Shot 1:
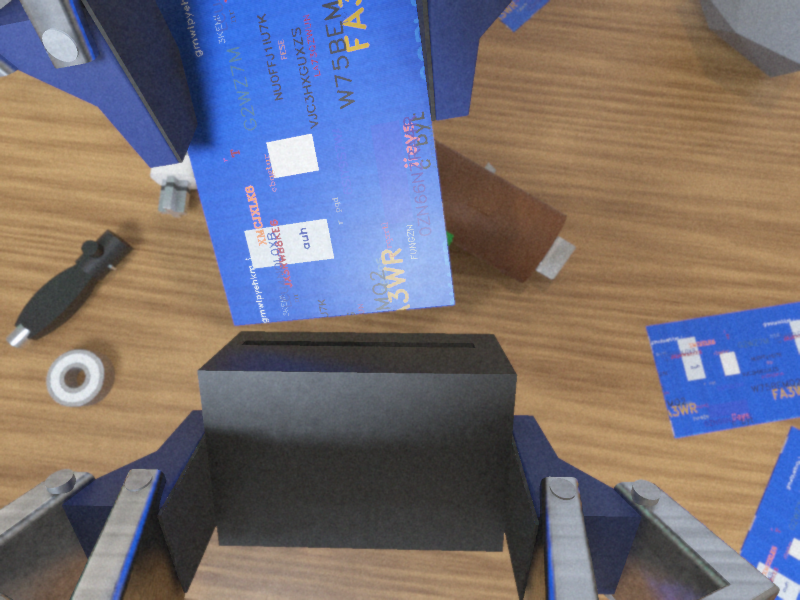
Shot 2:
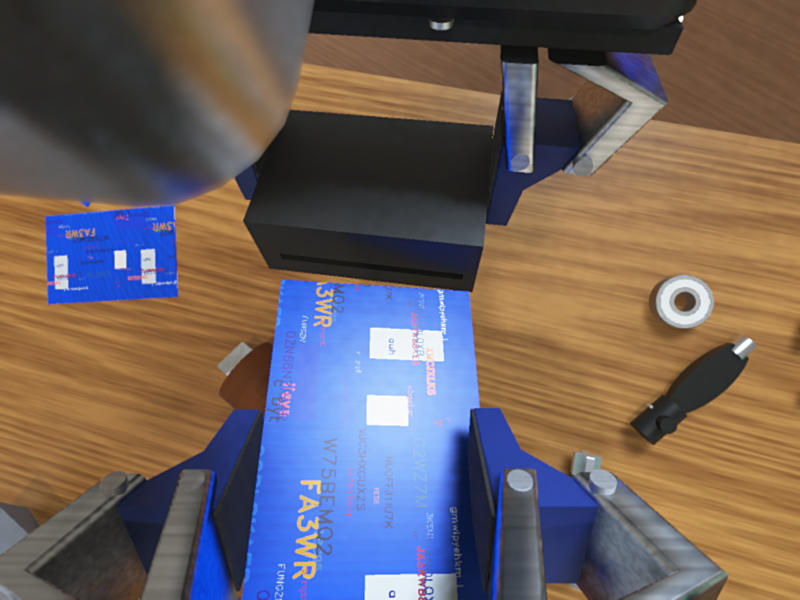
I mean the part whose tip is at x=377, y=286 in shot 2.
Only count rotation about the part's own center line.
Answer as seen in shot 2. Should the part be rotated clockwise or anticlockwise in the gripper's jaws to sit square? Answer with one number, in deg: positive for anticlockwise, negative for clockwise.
9.9
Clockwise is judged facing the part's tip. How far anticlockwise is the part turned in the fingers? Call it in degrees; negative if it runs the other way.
9.9
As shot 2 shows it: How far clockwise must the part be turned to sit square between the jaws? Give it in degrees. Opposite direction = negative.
-9.9
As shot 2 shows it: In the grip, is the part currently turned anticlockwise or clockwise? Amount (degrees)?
9.9° clockwise
